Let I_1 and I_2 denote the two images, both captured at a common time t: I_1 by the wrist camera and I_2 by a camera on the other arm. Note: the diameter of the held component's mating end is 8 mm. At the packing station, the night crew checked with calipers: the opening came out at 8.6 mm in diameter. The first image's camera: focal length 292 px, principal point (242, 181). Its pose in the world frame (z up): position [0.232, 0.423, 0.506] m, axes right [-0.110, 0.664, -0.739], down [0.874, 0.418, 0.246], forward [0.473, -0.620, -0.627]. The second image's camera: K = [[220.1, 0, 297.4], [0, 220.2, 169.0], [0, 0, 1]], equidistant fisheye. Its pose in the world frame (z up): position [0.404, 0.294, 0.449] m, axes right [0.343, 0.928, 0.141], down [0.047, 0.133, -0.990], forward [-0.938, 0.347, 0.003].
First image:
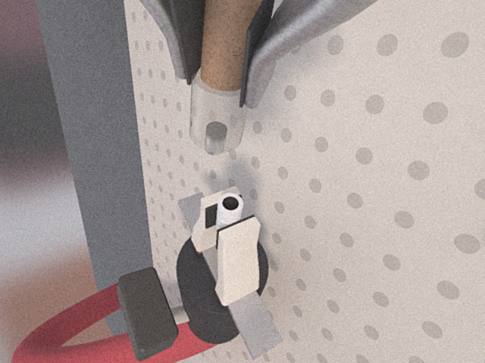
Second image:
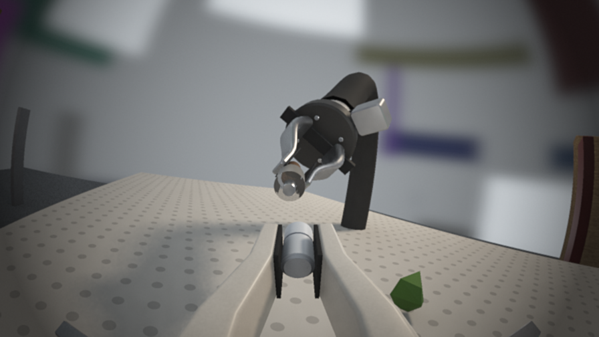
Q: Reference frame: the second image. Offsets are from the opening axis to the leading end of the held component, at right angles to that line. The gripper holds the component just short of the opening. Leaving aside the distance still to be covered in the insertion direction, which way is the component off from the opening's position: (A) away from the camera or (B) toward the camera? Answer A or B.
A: B
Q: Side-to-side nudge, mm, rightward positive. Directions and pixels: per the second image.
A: 6.9 mm
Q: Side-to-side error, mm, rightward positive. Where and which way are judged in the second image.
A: -6.9 mm
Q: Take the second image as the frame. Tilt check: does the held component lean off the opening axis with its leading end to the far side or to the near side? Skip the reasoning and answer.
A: Near side
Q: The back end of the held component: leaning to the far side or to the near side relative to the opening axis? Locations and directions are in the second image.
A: Far side
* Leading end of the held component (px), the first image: (214, 148)
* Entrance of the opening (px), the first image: (230, 203)
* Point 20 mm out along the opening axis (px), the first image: (234, 179)
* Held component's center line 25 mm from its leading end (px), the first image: (220, 96)
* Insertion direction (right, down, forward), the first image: [-0.11, 0.60, 0.79]
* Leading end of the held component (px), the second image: (288, 190)
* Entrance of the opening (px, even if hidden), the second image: (298, 233)
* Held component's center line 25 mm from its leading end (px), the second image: (290, 179)
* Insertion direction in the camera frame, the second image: [-0.02, 0.27, -0.96]
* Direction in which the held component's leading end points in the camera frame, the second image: [-0.01, 0.20, -0.98]
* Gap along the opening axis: 37.1 mm
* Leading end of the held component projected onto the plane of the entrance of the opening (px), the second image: (284, 219)
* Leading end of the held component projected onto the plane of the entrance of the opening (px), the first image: (211, 198)
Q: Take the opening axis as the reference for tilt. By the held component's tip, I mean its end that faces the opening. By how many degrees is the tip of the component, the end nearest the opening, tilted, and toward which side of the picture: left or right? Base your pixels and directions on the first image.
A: 3° to the left
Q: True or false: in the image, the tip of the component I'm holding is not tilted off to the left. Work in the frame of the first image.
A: False
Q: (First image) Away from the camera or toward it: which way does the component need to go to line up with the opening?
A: toward
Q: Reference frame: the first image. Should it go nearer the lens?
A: Yes
